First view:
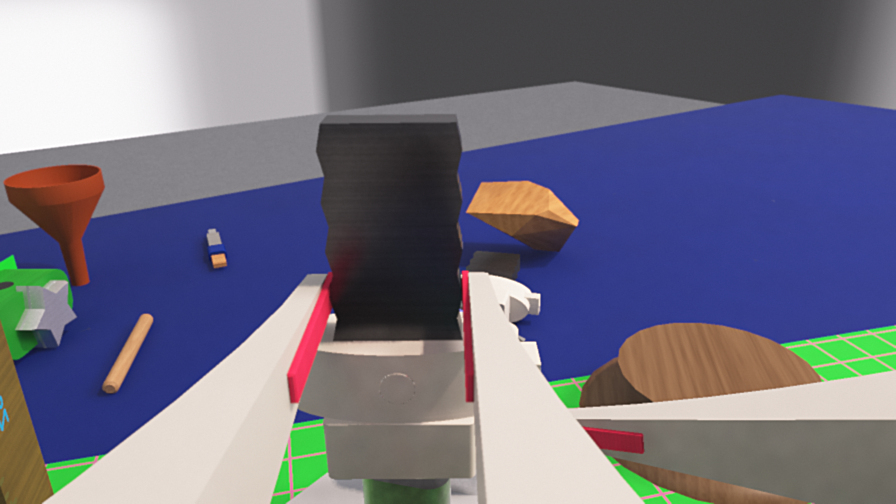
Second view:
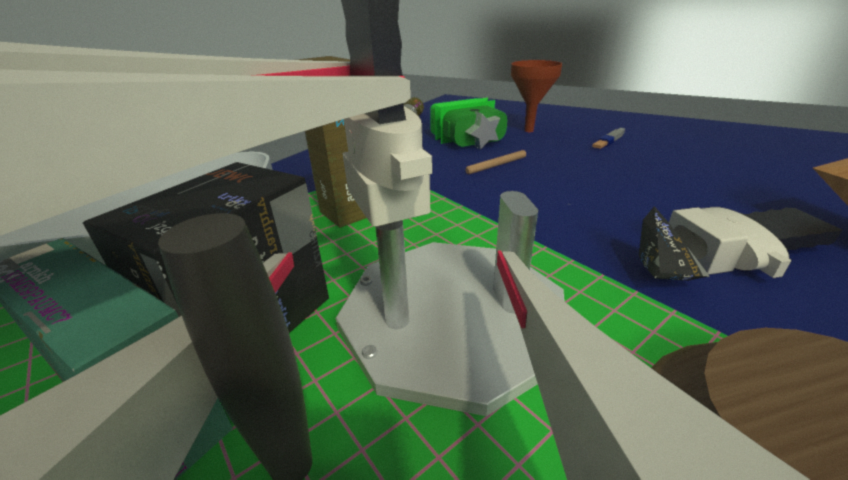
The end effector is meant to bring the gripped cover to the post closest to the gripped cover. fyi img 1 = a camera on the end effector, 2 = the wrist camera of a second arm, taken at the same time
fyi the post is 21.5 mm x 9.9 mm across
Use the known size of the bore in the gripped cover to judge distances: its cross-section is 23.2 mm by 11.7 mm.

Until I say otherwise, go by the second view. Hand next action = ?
Turn the gripped cover 15° clockwise, as seen from its rear end. Then guide it straight on.

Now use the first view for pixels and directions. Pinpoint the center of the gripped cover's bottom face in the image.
(404, 448)

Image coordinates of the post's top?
(405, 470)

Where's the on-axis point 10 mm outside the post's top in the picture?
(403, 435)

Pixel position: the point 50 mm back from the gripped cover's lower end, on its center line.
(395, 249)

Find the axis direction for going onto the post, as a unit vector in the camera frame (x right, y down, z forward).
[0.01, 0.92, 0.38]

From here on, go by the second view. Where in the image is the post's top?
(387, 215)

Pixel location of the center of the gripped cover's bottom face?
(386, 200)

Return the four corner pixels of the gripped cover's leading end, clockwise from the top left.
(347, 189), (397, 179), (431, 213), (372, 227)

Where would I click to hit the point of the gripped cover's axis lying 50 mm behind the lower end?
(372, 45)

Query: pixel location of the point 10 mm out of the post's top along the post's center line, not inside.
(385, 190)

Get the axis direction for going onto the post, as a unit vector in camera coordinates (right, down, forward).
[0.03, 0.85, 0.53]

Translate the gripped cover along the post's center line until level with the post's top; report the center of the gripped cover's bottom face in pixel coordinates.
(388, 215)

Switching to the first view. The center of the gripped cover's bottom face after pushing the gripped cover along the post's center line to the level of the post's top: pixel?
(405, 469)

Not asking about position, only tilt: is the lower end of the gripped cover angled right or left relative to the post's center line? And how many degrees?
0°
